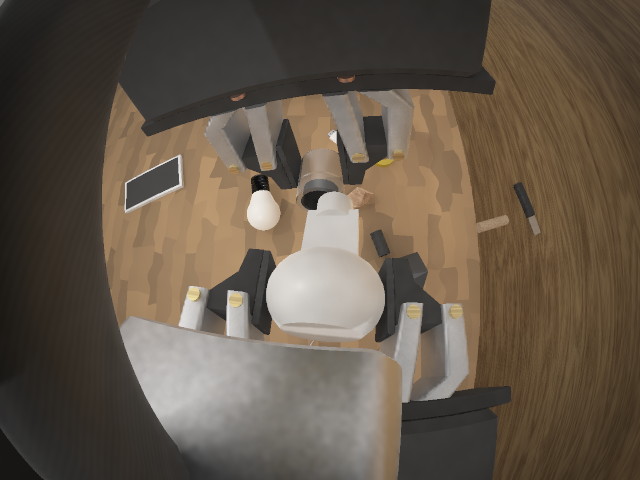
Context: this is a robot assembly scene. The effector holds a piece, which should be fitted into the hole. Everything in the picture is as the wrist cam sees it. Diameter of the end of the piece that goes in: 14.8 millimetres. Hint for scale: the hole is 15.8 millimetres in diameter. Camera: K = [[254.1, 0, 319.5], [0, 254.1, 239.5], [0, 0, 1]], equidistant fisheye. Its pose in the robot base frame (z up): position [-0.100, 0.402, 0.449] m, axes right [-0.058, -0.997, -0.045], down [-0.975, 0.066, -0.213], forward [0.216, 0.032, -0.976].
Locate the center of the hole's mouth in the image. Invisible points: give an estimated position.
x=320, y=202
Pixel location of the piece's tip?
x=335, y=203
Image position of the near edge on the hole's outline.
x=320, y=191
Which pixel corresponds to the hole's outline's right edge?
x=338, y=203
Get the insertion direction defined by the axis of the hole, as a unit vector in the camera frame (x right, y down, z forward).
[0.06, -0.90, 0.44]
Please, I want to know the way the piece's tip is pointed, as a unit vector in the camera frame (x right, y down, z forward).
[0.11, -0.83, 0.54]
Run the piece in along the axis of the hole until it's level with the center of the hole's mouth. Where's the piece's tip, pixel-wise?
x=335, y=199
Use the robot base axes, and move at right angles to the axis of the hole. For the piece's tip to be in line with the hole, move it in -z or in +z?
-z
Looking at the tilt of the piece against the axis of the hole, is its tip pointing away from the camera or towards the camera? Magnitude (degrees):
Away, 7°
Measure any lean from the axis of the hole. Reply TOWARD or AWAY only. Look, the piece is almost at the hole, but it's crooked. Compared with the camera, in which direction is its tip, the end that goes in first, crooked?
AWAY
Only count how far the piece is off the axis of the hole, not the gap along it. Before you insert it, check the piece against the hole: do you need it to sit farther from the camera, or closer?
Farther
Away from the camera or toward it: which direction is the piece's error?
Toward the camera.
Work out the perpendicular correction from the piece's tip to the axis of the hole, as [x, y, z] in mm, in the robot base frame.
[0.1, 6.6, -2.4]
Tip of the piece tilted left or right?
Right
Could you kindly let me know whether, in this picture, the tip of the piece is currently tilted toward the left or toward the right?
The tip is tilted toward the right.
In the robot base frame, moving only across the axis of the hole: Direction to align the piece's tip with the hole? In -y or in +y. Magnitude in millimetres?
+y, 6.6 mm
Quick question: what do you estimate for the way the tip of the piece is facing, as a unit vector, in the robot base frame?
[0.92, -0.15, -0.36]
